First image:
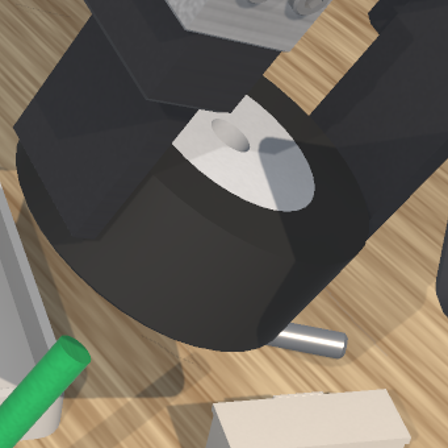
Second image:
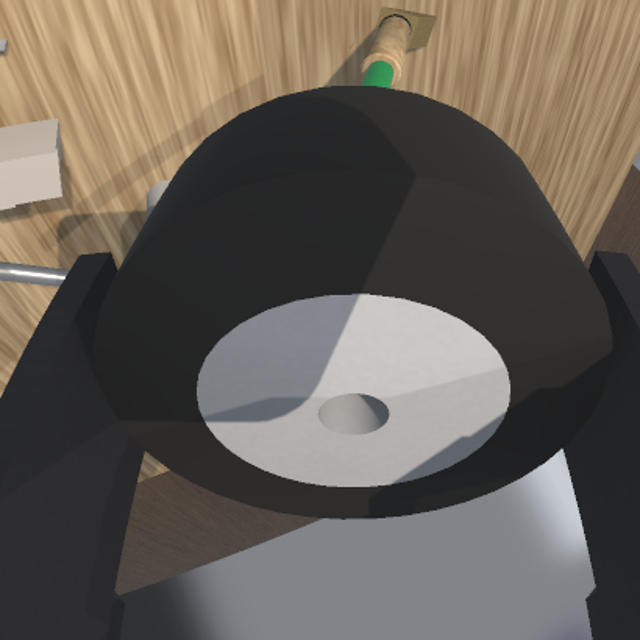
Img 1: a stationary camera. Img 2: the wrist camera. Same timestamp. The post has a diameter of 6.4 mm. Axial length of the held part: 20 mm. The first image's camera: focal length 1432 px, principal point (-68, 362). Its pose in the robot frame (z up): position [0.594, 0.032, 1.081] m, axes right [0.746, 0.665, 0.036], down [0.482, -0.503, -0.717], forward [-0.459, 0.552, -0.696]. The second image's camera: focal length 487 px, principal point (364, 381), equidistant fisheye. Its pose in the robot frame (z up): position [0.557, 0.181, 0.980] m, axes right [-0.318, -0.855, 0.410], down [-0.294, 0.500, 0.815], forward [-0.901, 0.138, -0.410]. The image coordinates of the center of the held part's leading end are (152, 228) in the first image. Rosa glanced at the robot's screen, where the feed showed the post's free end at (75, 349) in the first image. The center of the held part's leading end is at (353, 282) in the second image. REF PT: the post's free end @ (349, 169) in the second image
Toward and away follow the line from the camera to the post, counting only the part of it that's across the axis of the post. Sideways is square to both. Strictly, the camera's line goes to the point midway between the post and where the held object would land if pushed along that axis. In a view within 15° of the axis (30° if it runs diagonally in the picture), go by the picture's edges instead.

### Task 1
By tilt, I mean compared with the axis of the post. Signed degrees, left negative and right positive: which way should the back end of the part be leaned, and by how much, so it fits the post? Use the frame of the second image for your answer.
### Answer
-7°
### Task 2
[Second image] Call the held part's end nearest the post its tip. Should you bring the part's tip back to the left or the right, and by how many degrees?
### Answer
The right, 7°
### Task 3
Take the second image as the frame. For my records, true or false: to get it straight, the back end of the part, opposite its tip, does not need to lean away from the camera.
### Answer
False
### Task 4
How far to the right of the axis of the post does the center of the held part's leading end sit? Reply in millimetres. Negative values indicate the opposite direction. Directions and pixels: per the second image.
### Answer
4.3
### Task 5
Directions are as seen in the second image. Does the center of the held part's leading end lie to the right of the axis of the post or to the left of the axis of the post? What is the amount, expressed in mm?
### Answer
Right, 4.3 mm
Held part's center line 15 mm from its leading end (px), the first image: (211, 158)
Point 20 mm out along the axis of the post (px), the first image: (152, 262)
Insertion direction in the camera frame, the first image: [-0.55, 0.67, 0.49]
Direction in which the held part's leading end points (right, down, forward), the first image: [-0.47, 0.62, 0.63]
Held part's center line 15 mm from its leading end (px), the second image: (353, 377)
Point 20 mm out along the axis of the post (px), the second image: (326, 245)
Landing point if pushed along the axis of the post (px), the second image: (375, 177)
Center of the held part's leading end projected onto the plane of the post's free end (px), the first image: (54, 340)
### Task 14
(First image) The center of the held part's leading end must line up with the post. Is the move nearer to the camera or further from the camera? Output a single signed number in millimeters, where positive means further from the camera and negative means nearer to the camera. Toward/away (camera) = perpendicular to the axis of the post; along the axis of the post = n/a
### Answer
2.6
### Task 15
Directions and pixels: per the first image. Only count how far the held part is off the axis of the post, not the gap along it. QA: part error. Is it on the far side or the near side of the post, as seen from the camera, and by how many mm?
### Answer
Near side, 2.6 mm
